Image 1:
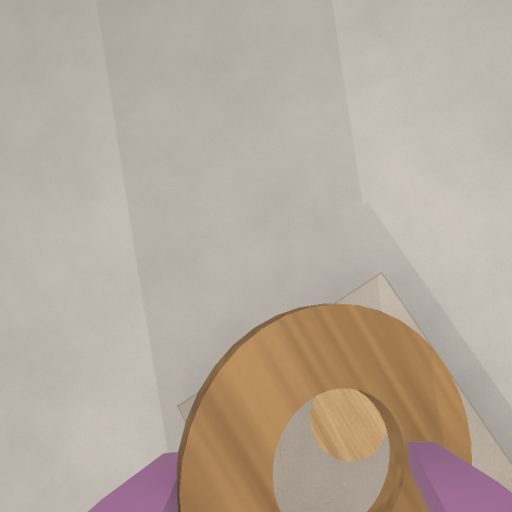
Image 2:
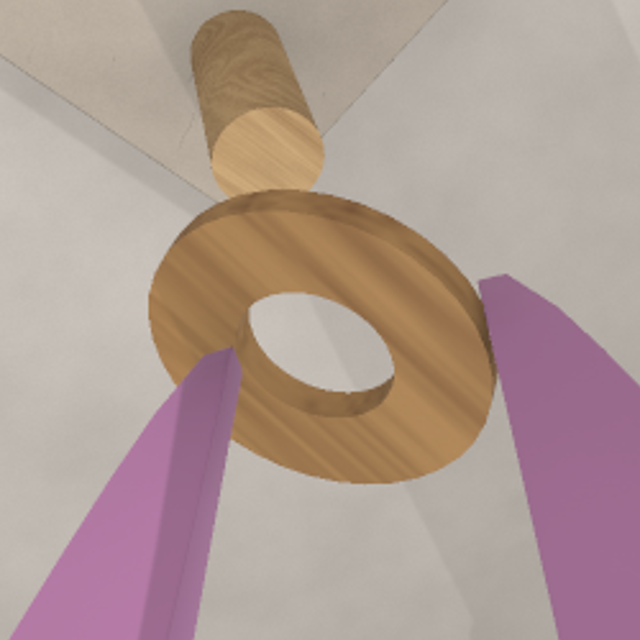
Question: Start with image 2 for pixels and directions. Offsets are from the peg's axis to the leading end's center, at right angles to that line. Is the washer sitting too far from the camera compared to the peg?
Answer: Yes
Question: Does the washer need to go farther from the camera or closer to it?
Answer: Closer to the camera, by 5.8 mm.
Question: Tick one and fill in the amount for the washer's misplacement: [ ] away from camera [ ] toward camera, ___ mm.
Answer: Away from camera, 5.8 mm
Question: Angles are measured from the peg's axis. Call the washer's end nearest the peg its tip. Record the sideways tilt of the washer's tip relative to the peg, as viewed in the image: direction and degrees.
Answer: Right, 29°
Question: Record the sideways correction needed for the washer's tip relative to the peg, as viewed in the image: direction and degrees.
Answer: Left, 29°
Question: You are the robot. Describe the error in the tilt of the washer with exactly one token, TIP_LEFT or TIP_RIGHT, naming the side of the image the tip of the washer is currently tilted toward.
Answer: TIP_RIGHT
